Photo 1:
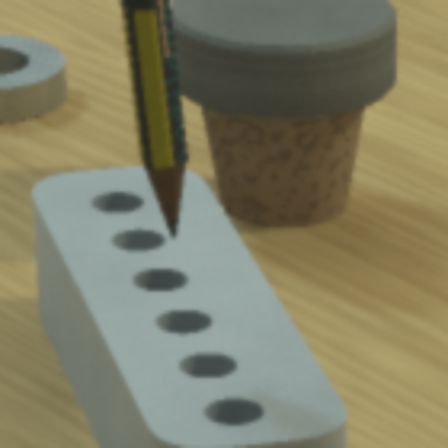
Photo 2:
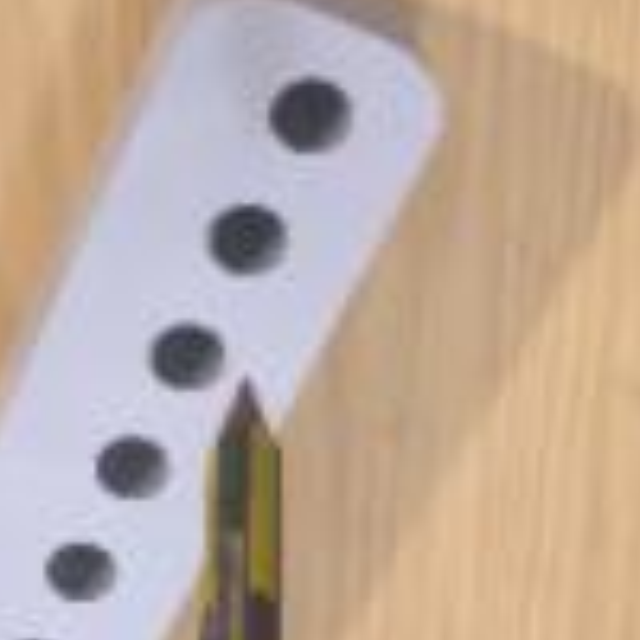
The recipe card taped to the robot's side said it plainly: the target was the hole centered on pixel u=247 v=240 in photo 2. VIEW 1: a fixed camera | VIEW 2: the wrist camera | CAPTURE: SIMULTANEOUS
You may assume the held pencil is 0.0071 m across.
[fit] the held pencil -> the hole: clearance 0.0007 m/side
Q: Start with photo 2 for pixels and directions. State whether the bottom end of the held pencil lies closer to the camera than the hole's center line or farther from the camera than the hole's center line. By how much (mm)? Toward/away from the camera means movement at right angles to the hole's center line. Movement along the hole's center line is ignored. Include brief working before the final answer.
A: Photo 2: leading end at [246, 380], hole at [247, 240]
Photo 1: leading end at [174, 237], hole at [208, 365]
Let g be the gap along the axis, d the offset away from photo 2's camera, and s the offset to the right in photo 2
s ≈ -1.0 mm
In photo 2 it looks 13.9 mm out along the axis: 0.4 g + 0.91 d + 0.01 s = 13.9
In photo 1 it looks 18.1 mm out along the axis: 0.9 g + 0.33 d - 0.28 s = 18.1
Solving: g = 16.9 mm, d = 7.8 mm
So: 7.8 mm farther
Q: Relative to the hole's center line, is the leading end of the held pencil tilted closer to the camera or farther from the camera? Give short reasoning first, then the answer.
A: If it were straight, the held pencil would be seen about 28° from end-on
It's seen about 39° from end-on
Its rear end leans 39 - 28 = 11° farther from the camera, so its leading end points closer to the camera
So: Closer
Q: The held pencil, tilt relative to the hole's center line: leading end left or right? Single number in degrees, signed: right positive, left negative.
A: 3
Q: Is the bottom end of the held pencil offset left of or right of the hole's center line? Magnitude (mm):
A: 1.0 mm left
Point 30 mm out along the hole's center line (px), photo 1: [202, 167]
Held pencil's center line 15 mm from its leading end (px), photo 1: [160, 131]
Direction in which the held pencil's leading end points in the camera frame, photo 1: [0.07, 0.91, 0.42]
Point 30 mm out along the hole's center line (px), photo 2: [255, 372]
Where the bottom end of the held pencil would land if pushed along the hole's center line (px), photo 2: [242, 306]
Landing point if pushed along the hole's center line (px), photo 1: [177, 346]
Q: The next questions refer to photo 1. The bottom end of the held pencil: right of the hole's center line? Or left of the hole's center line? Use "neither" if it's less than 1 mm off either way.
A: Left
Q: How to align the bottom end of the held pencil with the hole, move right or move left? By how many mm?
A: 4.3 mm right
